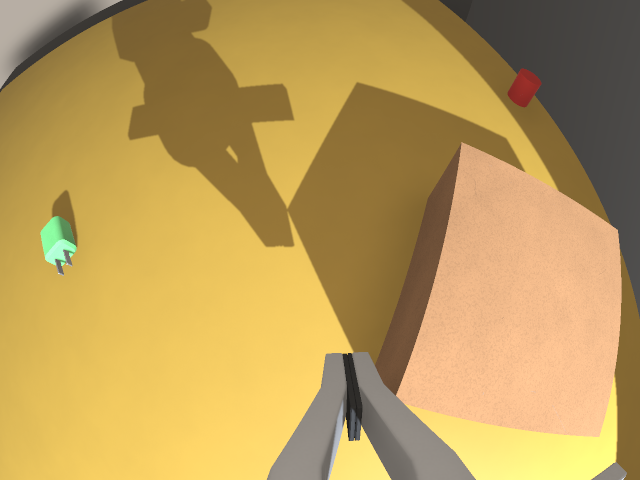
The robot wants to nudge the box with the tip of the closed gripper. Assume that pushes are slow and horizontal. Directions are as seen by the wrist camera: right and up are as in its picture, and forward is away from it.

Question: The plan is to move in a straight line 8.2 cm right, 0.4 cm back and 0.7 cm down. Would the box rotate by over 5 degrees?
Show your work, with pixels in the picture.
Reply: The push goes from (346, 369) to (512, 365).
In the picture, it goes mostly right.
The center of mass is at (518, 306). Projected to the push's height, it's at (538, 299).
The push's line passes below the center of mass.
Pushing right, below the center of mass, turns it counterclockwise.
Answer: Yes.
